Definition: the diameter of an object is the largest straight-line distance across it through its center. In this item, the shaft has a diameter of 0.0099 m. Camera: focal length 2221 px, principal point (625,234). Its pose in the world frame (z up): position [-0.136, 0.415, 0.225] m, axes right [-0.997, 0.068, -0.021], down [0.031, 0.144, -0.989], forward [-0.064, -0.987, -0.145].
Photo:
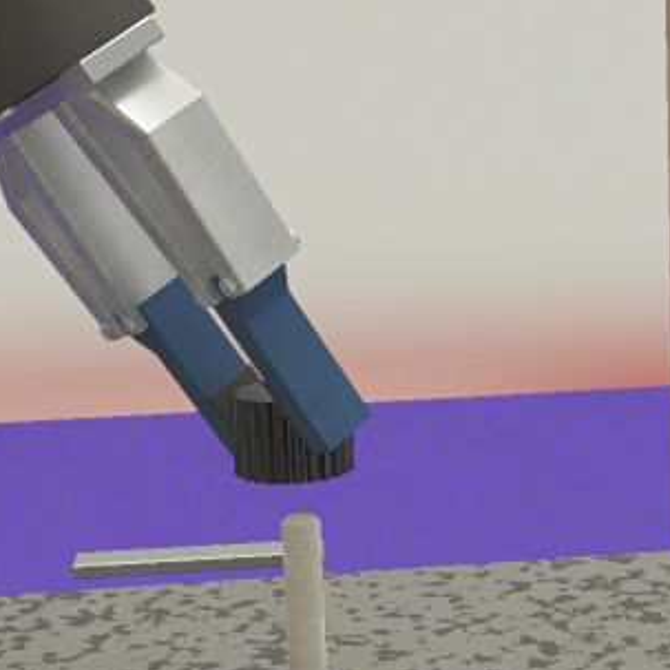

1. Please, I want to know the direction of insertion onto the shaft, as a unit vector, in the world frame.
[0.00, 0.00, -1.00]
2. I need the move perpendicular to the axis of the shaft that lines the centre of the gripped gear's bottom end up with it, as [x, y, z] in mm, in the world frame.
[-1.2, 1.6, 0.0]
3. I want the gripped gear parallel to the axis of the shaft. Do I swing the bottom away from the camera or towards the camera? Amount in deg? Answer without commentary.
0 deg
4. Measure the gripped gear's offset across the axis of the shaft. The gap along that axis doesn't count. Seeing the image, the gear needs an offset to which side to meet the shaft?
The right
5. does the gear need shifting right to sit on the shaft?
yes
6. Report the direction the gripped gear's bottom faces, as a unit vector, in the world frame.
[0.00, 0.00, -1.00]
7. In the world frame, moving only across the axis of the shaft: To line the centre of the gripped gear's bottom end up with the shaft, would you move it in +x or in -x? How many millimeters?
-x, 1 mm
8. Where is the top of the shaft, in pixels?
(300,516)
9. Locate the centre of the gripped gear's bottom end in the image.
(294,470)
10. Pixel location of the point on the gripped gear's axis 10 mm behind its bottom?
(293,432)
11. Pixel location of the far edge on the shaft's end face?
(300,512)
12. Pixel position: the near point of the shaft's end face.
(301,519)
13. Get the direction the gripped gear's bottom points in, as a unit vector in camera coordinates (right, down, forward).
[0.02, 0.99, 0.15]
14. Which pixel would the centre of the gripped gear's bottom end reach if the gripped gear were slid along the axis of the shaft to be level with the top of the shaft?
(296,514)
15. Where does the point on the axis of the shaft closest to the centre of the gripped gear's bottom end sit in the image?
(298,471)
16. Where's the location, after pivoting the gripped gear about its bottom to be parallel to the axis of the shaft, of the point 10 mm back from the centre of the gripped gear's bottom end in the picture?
(293,432)
